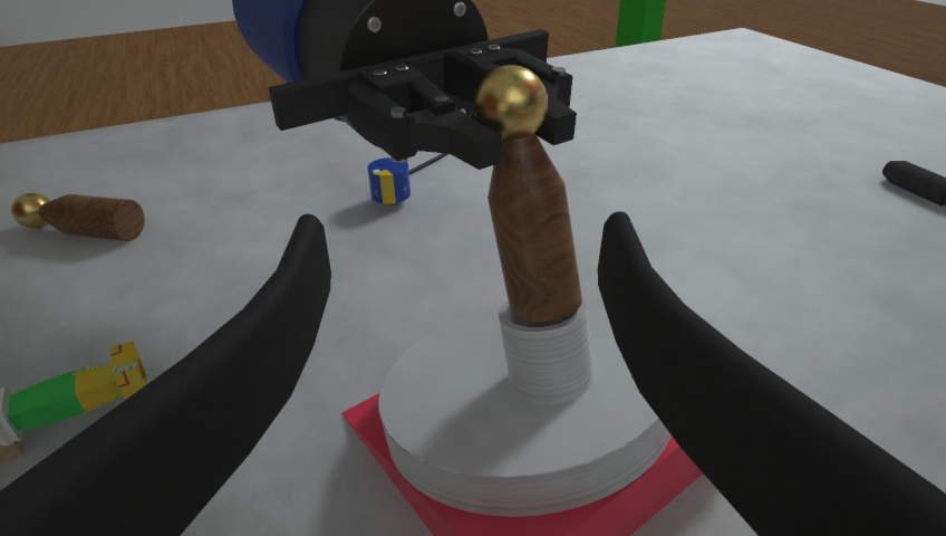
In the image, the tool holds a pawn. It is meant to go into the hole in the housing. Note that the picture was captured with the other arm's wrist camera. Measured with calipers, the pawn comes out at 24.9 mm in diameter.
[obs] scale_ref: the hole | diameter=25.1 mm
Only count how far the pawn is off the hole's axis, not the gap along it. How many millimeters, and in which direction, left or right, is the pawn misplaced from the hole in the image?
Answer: 2 mm, right

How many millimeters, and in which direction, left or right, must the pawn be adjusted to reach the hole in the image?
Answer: 2 mm, left

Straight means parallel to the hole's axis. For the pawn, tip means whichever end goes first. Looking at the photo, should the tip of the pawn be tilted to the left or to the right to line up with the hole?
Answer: To the left.

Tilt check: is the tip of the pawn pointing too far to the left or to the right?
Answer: right

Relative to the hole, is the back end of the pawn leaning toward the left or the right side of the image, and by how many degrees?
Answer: Toward the left side, 2.1 degrees
